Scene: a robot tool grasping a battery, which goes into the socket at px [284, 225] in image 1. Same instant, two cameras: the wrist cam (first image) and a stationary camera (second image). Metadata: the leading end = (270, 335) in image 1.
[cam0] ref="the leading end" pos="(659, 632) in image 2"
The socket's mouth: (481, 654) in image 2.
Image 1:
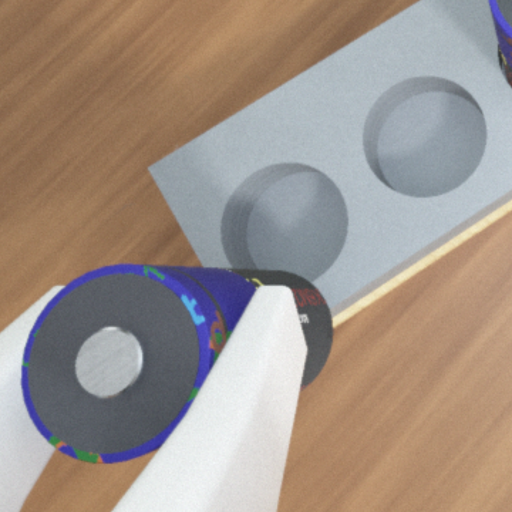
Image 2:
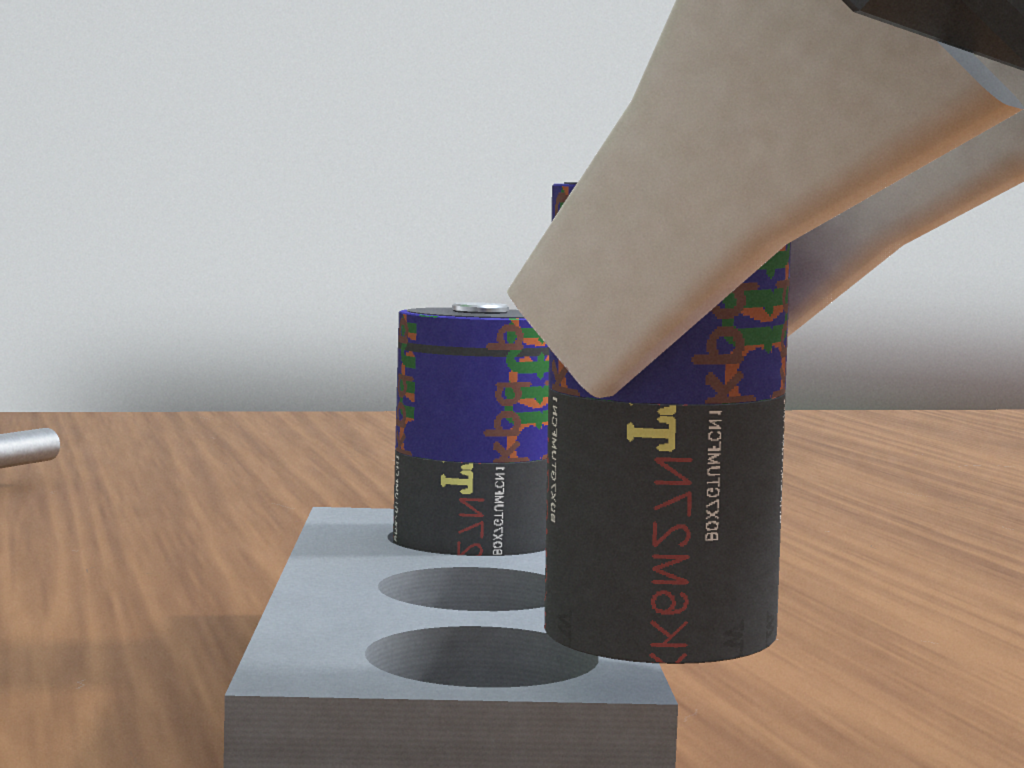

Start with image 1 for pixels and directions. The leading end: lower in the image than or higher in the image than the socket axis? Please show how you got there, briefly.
Leading end at (270, 335), socket at (284, 225)
Gap along the axis ≈ 6.1 mm
Pushed straight in, it lands at (282, 332)
Its miss has a component of 107.9 px toward the bottom of the picture
Scale that way ≈ 4.75 px/mm
Offset = 107.9 / 4.75 = 22.7 mm
Answer: lower
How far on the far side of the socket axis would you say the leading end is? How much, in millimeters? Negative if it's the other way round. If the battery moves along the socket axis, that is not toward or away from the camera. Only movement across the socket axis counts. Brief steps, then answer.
Image 1: leading end at (270, 335), socket at (284, 225)
Image 2: leading end at (659, 632), socket at (481, 654)
Let g be the gap along the axis, d the offset away from image 1's camera, and s the offset downward in image 1
s ≈ 22.7 mm
In image 1 it looks -3.2 mm out along the axis: 0.36 g + 0.92 d - 0.18 s = -3.2
In image 2 it looks 3.1 mm out along the axis: 0.97 g - 0.22 d - 0.14 s = 3.1
Solving: g = 6.1 mm, d = -1.4 mm
Answer: -1.4
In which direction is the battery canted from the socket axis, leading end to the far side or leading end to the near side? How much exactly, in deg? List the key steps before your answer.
If it were straight, the battery would be seen about 21° from end-on
It's seen about 23° from end-on
Its tail end leans 23 - 21 = 2° to the far side, so its leading end points to the near side
Answer: near side, 2 degrees
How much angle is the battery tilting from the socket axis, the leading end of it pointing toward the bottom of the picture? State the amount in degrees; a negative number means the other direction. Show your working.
Leading end at (270, 335)
50 mm back along its center line: (113, 361)
If it were straight, that would be at (125, 361)
The difference has a component of 0.0 px toward the bottom of the picture
At about 7.8 px/mm, that's 0.0 / 7.8 = 0.0 mm
Its tail end leans asin(0.0 / 50) = 0° that way
Answer: 0
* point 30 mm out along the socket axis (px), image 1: (221, 211)
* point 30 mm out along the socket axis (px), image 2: (489, 404)
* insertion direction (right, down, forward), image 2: [-0.03, 0.99, 0.10]
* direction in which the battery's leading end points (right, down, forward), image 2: [-0.02, 0.99, 0.13]
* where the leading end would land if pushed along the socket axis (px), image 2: (657, 685)
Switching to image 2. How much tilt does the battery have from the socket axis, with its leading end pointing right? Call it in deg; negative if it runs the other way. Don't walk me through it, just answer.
1
